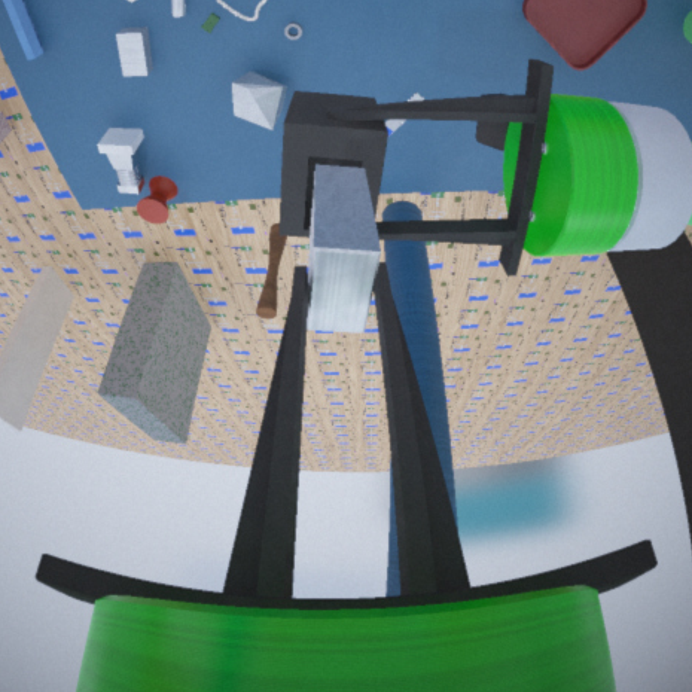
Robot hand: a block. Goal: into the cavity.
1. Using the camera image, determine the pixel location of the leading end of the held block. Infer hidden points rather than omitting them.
(336, 202)
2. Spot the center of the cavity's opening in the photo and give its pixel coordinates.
(331, 196)
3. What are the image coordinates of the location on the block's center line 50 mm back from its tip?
(340, 288)
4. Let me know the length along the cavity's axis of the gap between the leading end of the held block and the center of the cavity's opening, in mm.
17.2 mm
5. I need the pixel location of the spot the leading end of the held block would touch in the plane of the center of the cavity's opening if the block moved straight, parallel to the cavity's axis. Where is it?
(335, 183)
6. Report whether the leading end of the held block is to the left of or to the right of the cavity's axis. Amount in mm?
Right, 1.7 mm
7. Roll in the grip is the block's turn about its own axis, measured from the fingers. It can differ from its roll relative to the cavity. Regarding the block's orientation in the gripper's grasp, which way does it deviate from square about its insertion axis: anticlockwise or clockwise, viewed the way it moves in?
Clockwise
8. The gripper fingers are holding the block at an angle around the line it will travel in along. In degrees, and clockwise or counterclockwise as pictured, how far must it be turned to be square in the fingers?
8 degrees, counterclockwise
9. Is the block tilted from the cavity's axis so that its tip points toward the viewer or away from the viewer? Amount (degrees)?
Toward, 2 degrees
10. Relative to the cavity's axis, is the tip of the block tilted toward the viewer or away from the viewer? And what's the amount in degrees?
Toward, 2 degrees
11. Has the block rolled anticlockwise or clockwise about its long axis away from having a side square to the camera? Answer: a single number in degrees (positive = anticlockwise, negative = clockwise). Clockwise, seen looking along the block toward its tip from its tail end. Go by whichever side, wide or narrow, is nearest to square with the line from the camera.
-9
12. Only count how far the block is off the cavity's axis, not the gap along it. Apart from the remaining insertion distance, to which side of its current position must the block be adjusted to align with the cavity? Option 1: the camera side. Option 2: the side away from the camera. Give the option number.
2
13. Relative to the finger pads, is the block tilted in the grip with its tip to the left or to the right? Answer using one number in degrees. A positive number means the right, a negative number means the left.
-1
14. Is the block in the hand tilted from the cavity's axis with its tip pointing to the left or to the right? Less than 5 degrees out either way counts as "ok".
ok
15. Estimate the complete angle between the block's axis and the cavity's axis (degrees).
2 degrees
